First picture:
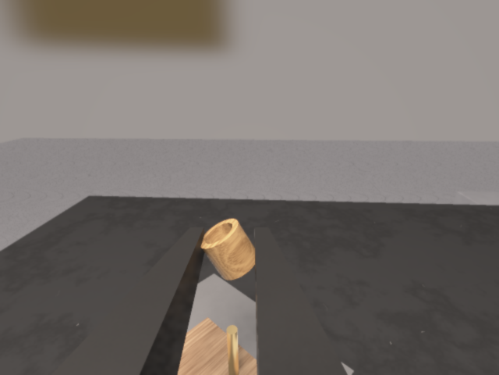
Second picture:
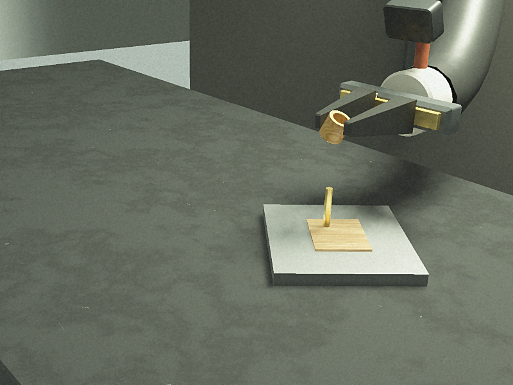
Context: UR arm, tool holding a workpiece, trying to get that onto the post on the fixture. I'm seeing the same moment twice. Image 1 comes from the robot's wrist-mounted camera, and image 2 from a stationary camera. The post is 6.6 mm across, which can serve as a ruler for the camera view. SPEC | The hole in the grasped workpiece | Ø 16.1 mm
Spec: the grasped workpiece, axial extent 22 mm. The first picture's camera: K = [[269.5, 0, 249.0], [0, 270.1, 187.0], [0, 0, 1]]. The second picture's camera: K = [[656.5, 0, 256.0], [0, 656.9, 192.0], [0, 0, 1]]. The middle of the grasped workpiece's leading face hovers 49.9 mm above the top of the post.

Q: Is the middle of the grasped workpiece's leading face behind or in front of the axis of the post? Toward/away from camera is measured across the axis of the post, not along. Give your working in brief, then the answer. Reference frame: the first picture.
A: The first picture: bottom at (239, 263), post at (231, 329)
The second picture: bottom at (330, 136), post at (329, 188)
Let g be the gap along the axis, d the offset away from the first picture's camera, and s the offset to the right in the first picture
s ≈ 5.5 mm
In the first picture it looks 30.6 mm out along the axis: 0.66 g + 0.75 d - 0.02 s = 30.6
In the second picture it looks 48.3 mm out along the axis: 0.93 g - 0.31 d + 0.19 s = 48.3
Solving: g = 49.8 mm, d = -2.9 mm
Final answer: in front
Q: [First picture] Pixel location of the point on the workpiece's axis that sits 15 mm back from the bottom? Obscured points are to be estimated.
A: (225, 242)
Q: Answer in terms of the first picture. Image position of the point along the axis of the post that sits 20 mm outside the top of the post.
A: (230, 304)
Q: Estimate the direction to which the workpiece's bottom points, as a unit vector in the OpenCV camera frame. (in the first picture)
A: [0.48, 0.82, 0.32]
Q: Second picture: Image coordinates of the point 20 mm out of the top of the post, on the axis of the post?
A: (331, 168)
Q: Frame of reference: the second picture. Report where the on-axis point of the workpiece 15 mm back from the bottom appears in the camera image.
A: (337, 124)
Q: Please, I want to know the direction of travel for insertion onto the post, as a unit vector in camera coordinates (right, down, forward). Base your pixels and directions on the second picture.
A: [-0.04, 0.92, 0.38]
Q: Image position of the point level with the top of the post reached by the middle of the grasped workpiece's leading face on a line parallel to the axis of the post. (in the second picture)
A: (326, 186)
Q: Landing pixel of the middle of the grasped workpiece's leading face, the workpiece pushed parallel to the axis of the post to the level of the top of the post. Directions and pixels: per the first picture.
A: (241, 333)
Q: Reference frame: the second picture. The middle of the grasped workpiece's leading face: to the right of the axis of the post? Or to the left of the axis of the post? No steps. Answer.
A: left
